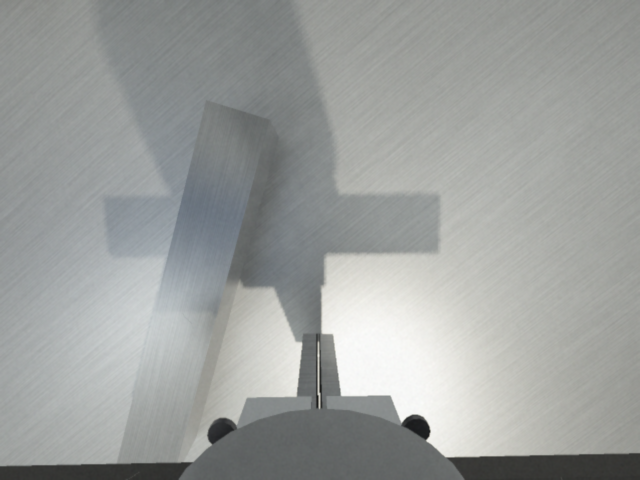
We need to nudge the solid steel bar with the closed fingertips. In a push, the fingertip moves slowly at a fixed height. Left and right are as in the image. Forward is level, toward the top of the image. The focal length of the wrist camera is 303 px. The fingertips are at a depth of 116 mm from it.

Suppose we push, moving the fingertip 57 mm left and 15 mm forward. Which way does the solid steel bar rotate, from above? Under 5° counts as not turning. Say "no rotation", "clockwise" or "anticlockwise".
clockwise
